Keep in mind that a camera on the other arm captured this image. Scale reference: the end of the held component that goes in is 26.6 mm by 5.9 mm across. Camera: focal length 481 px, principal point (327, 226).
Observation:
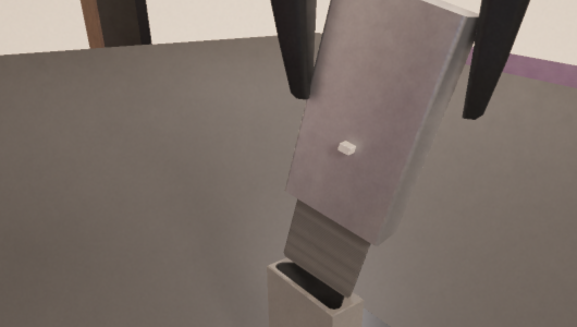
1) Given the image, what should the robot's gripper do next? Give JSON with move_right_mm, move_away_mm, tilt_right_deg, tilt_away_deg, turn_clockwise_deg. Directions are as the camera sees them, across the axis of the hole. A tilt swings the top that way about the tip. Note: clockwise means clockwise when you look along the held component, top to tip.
{"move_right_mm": -2.1, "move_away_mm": -0.7, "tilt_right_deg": -13, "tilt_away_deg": 5, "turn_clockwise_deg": 15}
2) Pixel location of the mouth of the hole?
(313, 281)
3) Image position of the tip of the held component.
(319, 272)
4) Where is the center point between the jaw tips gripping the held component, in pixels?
(383, 106)
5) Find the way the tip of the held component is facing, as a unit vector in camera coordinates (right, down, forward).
[-0.25, 0.80, 0.54]
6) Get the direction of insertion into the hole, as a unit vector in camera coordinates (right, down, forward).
[-0.03, 0.87, 0.49]
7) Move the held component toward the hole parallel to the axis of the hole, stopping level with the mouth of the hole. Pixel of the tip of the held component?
(319, 280)
